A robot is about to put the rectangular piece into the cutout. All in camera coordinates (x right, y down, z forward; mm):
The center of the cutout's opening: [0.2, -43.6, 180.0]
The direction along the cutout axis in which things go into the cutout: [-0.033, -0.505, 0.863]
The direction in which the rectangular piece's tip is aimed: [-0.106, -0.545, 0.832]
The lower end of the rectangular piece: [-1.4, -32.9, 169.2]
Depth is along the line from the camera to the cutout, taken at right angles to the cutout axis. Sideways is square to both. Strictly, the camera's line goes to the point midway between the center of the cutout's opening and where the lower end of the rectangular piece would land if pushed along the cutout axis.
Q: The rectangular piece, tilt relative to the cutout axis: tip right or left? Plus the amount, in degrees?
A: 3.9° left

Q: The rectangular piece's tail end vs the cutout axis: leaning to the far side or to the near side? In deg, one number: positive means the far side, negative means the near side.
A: +3.2

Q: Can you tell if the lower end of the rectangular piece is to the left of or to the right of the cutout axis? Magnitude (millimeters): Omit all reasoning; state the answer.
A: 2.3 mm left

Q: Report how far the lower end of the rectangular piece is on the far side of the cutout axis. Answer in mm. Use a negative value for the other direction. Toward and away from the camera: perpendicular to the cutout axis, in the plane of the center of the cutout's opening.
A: +3.6
